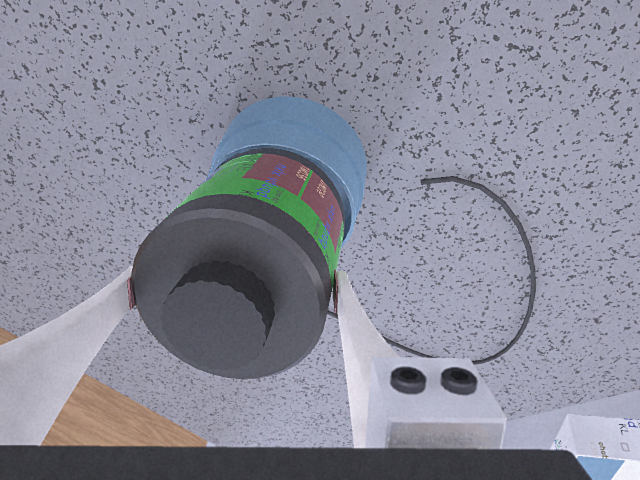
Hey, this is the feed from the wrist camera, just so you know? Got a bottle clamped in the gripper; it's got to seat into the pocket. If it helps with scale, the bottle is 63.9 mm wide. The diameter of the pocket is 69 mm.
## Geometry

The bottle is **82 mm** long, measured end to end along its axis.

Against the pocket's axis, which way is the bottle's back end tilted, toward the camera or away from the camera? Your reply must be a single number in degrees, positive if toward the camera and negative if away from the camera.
16
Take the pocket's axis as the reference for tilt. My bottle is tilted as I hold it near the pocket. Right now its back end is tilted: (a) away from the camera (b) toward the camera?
b
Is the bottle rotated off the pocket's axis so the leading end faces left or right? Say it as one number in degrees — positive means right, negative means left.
5
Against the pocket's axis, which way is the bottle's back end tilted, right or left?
Left
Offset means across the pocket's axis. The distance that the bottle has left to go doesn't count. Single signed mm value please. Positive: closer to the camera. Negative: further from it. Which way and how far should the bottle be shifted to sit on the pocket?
-5.4
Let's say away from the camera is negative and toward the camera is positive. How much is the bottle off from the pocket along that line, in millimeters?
+5.4 mm
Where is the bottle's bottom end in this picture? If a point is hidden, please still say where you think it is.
(274, 217)
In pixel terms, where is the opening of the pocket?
(278, 211)
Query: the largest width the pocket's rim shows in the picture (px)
148 px
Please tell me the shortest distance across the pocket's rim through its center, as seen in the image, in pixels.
110 px
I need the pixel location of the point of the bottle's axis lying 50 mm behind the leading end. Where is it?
(243, 272)
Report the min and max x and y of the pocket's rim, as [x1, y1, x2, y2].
[207, 148, 351, 262]
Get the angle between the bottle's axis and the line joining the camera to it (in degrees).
27°
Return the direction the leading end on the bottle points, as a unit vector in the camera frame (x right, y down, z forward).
[0.13, -0.43, 0.89]
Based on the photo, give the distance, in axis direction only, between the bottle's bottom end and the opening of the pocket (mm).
10.7 mm
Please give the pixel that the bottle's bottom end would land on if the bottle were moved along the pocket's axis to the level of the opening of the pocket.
(279, 202)
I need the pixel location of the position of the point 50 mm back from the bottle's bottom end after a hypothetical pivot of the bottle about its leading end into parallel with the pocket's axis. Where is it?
(244, 303)
